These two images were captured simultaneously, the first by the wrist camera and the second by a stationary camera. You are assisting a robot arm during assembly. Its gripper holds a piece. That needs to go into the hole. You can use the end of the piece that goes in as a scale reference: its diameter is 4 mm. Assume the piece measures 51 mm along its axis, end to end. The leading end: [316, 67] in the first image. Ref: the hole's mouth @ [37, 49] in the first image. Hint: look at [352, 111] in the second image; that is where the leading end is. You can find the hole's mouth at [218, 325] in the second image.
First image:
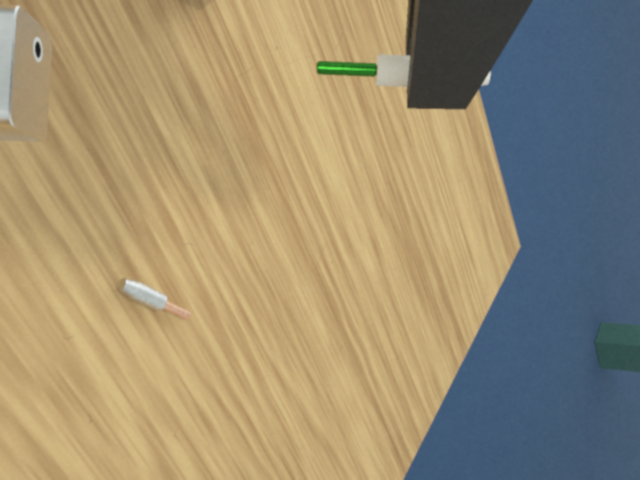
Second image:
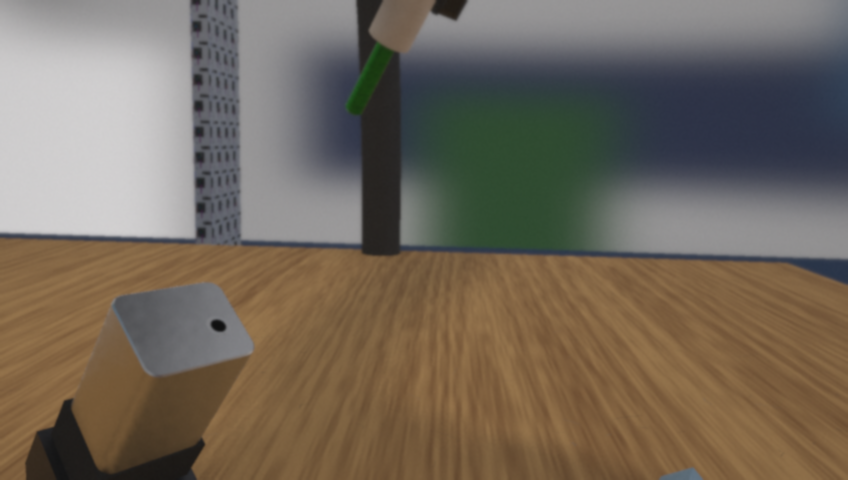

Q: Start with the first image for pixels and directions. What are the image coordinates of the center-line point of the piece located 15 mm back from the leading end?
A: [366, 69]
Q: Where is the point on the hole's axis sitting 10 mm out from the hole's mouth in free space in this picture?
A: [73, 51]
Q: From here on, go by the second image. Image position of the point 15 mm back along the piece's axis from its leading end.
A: [382, 52]
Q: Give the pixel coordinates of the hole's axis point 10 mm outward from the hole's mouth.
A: [230, 302]
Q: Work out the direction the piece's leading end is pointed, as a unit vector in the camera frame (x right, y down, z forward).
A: [-0.47, 0.72, 0.52]
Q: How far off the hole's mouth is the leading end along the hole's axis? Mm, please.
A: 80.0 mm
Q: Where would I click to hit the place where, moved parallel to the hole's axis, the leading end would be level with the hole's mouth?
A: [225, 338]
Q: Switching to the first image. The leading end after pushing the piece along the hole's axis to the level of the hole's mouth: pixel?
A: [43, 54]
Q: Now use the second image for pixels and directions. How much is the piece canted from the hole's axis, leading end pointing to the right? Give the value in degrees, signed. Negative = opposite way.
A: 2
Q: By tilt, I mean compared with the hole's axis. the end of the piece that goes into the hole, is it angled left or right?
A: right
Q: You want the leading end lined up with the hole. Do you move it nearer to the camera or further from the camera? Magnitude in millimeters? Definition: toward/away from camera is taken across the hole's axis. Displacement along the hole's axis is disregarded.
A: 3.0 mm further
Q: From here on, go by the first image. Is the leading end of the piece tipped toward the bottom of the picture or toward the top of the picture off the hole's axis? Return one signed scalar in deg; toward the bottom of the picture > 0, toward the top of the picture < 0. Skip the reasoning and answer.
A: 0
